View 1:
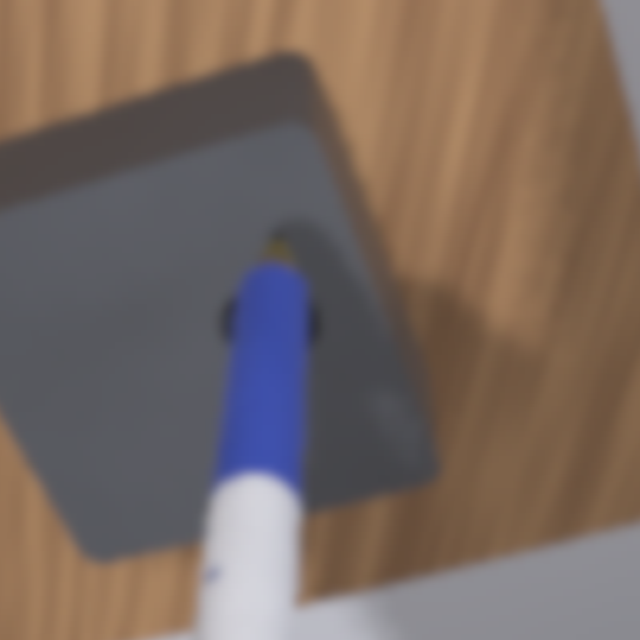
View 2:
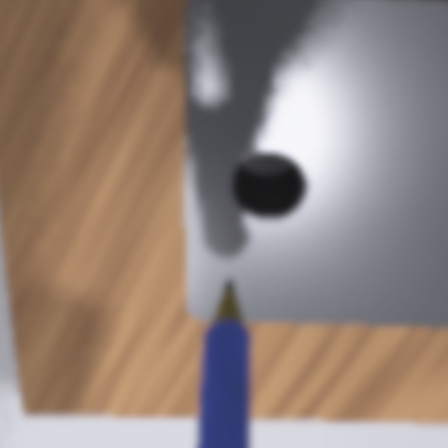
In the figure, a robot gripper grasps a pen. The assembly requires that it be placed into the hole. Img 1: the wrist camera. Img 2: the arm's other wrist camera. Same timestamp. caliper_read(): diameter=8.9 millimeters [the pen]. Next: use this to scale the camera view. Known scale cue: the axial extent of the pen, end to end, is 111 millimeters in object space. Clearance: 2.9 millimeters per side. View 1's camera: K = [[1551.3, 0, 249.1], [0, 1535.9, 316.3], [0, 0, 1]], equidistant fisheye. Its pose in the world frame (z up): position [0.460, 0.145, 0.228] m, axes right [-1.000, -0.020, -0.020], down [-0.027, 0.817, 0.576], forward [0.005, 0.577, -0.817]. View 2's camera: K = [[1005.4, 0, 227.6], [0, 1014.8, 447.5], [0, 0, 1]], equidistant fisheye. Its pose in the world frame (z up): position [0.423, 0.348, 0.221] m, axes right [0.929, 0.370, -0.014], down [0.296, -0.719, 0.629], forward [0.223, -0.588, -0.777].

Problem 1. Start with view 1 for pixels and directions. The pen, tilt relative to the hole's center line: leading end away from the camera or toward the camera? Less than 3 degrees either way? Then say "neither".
away
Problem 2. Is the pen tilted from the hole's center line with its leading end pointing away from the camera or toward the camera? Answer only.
away
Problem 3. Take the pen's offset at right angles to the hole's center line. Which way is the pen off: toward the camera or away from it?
Toward the camera, 19.0 mm.
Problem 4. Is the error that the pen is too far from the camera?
No
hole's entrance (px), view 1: (270, 323)
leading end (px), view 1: (278, 233)
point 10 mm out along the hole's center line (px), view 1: (270, 364)
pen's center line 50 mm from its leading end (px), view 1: (261, 431)
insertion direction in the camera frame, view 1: [0.02, -0.58, 0.82]
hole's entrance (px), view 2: (269, 186)
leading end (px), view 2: (229, 279)
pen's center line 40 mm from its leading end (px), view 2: (224, 424)
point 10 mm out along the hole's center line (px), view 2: (271, 208)
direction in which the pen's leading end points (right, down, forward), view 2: [0.02, -0.72, 0.70]
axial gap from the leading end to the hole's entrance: 5.4 mm
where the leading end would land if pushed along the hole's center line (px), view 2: (230, 266)
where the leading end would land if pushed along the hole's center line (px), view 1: (278, 213)
